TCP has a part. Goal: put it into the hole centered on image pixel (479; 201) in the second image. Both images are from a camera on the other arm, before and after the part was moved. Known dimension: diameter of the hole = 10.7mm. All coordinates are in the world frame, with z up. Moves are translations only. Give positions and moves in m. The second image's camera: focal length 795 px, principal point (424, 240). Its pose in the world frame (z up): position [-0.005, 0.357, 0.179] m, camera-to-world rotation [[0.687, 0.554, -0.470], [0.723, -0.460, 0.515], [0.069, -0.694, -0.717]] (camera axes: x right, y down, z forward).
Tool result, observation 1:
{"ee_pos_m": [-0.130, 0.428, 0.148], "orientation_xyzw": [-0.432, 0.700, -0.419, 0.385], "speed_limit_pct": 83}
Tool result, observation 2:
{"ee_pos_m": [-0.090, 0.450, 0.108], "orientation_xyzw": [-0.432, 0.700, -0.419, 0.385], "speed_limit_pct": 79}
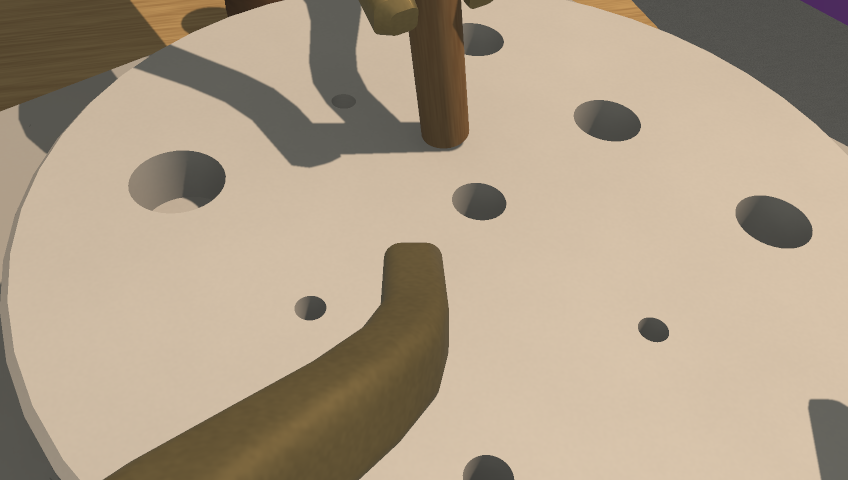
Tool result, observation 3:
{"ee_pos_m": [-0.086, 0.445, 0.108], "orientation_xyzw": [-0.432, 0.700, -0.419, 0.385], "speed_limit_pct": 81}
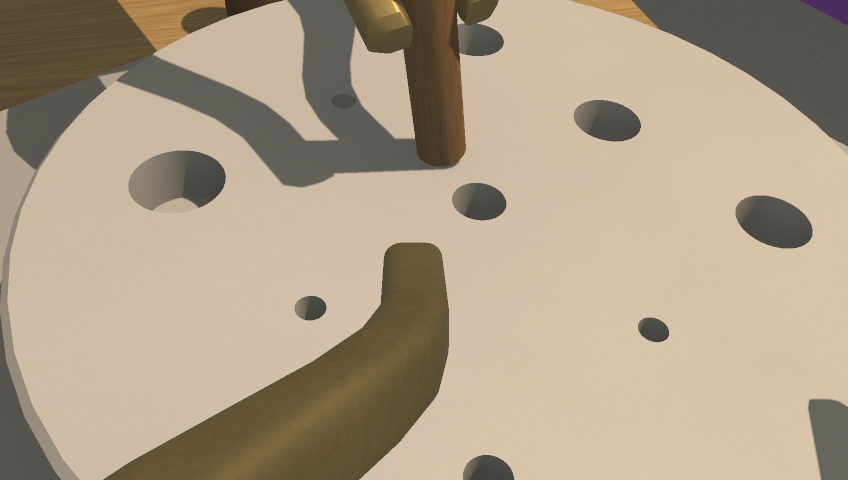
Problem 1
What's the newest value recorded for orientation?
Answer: [-0.432, 0.700, -0.419, 0.385]
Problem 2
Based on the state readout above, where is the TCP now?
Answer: [-0.086, 0.445, 0.108]
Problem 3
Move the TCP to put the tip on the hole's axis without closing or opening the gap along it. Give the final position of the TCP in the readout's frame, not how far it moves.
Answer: [-0.071, 0.441, 0.108]
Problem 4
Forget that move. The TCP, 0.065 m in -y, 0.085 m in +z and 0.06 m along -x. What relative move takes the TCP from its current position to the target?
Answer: [-0.060, -0.065, 0.085]
